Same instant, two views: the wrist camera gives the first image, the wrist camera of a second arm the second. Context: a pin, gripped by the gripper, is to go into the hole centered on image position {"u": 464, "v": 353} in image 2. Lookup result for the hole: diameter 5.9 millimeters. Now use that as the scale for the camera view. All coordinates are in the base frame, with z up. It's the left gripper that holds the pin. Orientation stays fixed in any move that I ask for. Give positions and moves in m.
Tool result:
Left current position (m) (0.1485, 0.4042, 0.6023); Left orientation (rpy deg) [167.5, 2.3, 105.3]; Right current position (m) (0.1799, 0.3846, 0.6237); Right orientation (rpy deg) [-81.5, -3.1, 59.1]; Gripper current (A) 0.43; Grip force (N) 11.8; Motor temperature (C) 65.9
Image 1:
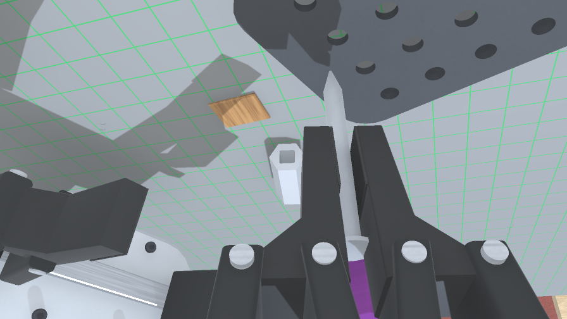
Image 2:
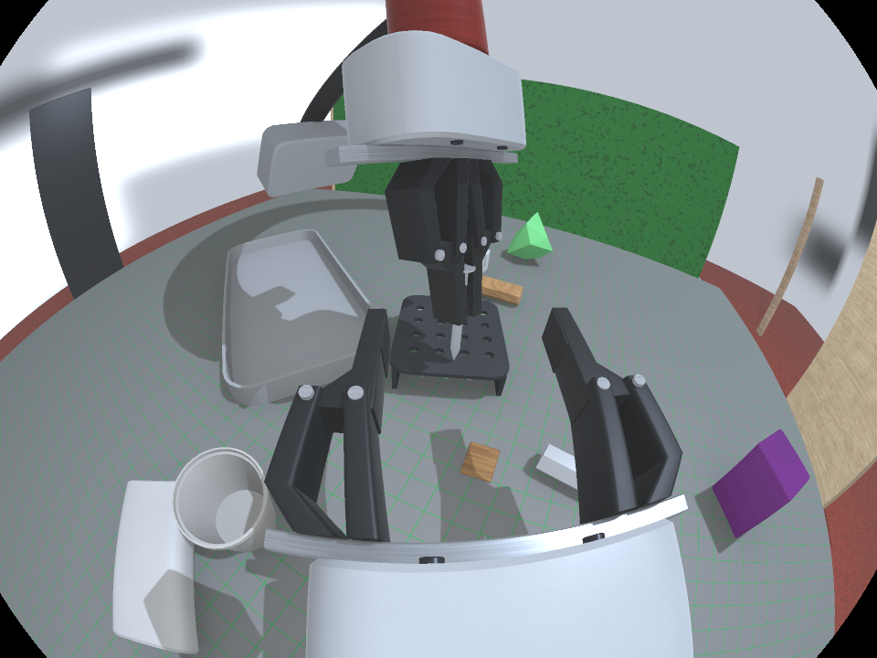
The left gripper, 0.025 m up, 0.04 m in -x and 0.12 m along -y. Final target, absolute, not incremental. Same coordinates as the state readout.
(0.1085, 0.2842, 0.6273)
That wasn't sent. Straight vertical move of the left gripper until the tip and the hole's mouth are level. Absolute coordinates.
(0.1485, 0.4042, 0.6006)
